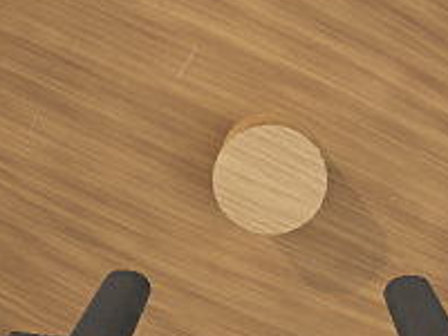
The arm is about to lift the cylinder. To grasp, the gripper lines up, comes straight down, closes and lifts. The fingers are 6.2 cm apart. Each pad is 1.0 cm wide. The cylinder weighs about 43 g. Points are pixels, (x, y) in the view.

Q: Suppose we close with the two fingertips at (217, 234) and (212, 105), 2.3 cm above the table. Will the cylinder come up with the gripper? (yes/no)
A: no
